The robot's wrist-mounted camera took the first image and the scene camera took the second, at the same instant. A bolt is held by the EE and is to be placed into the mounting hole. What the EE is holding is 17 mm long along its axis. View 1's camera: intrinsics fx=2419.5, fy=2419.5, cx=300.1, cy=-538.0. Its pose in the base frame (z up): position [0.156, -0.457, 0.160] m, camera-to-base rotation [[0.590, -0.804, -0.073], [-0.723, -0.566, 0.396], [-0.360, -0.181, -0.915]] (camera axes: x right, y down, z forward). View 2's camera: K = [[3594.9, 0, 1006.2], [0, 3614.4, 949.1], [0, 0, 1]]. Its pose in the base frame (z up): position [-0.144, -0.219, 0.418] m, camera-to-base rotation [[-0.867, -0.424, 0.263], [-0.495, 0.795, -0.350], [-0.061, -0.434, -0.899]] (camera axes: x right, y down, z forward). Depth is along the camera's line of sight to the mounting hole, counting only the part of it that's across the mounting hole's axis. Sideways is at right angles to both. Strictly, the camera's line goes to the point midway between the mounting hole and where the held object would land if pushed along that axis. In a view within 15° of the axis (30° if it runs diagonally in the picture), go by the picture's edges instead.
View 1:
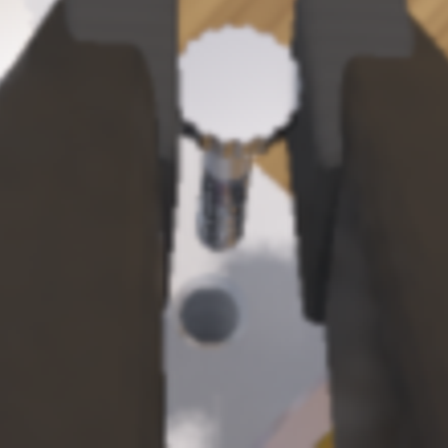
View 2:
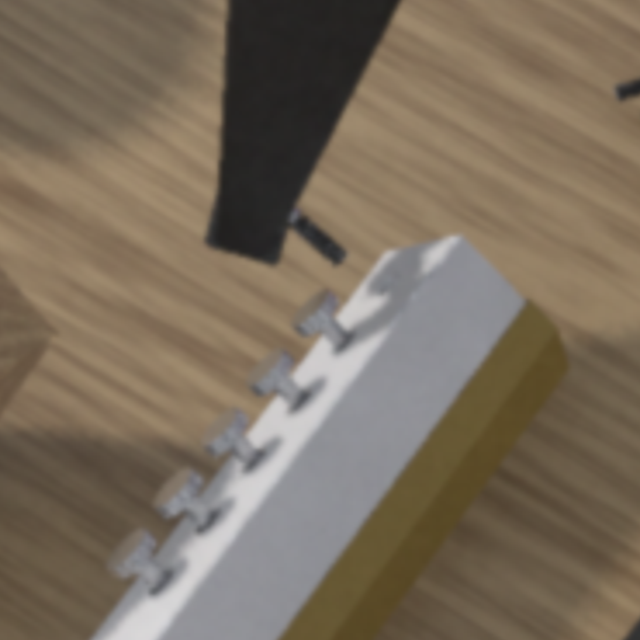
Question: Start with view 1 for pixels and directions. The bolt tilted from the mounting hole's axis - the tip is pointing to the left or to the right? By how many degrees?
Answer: 2° right
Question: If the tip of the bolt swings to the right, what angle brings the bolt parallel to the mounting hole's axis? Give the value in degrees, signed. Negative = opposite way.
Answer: -2
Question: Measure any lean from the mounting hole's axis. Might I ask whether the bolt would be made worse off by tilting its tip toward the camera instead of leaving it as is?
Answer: Yes
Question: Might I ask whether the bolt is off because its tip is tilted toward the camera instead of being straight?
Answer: Yes
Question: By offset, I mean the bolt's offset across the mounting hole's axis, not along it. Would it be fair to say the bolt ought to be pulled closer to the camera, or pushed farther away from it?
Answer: pulled
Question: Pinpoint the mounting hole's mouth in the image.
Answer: [210, 311]
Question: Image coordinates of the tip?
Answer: [219, 230]
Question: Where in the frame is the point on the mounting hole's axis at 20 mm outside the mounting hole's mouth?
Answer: [239, 167]
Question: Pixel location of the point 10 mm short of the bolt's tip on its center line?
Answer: [229, 146]
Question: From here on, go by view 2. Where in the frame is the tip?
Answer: [341, 259]
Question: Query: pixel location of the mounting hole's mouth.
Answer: [387, 284]
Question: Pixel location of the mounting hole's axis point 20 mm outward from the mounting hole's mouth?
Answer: [284, 180]
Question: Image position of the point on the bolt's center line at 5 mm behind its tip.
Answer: [313, 235]
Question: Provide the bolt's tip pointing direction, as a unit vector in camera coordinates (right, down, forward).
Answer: [0.65, 0.56, 0.52]
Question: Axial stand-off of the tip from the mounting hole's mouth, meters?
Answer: 0.0067 m
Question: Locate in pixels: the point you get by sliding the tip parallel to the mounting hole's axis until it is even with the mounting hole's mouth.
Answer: [375, 293]
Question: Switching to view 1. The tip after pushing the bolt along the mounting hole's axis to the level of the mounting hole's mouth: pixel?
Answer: [210, 276]
